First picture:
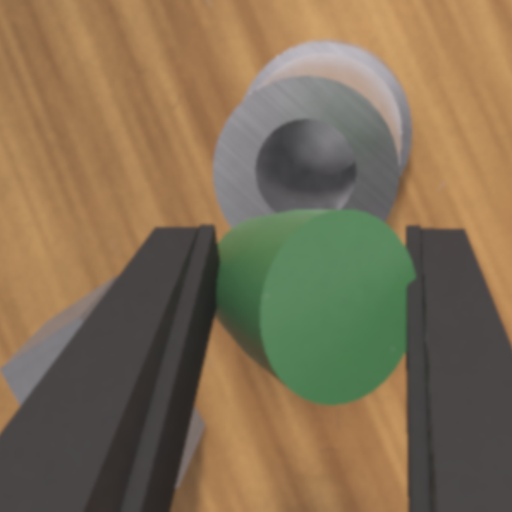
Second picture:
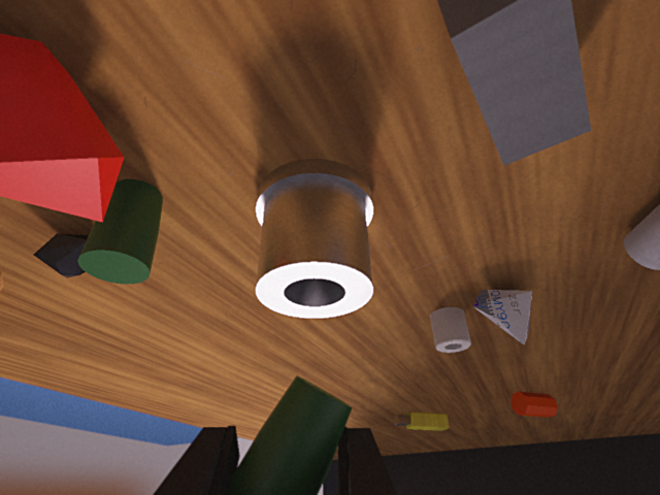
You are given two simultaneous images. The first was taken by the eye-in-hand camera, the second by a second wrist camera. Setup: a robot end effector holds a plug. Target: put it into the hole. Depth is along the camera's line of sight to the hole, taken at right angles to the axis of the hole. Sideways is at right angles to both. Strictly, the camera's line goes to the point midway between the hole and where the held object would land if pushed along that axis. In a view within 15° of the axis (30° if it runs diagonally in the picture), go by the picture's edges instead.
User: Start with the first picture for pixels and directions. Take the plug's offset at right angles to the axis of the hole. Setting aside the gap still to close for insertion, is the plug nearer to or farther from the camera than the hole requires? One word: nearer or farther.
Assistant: farther
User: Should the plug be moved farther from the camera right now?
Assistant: No
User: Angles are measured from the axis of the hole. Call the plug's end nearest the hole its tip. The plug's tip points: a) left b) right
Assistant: a
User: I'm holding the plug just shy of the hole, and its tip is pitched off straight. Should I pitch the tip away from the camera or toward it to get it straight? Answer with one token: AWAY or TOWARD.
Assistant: TOWARD
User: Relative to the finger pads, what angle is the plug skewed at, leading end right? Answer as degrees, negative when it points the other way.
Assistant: -28
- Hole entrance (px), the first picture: [305, 170]
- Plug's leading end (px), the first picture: [258, 275]
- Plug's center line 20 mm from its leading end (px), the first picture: [324, 296]
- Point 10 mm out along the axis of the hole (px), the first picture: [295, 191]
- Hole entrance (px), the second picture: [314, 293]
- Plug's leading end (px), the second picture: [324, 391]
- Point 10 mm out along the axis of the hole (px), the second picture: [314, 330]
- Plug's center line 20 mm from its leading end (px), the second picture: [273, 488]
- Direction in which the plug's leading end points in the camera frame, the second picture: [0.48, -0.84, 0.26]
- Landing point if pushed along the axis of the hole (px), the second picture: [322, 283]
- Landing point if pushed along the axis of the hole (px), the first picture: [291, 204]
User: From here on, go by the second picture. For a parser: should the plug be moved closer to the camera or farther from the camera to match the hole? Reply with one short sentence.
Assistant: It should be moved farther from the camera.
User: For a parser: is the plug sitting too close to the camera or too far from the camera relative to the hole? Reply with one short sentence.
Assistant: It is too close to the camera.
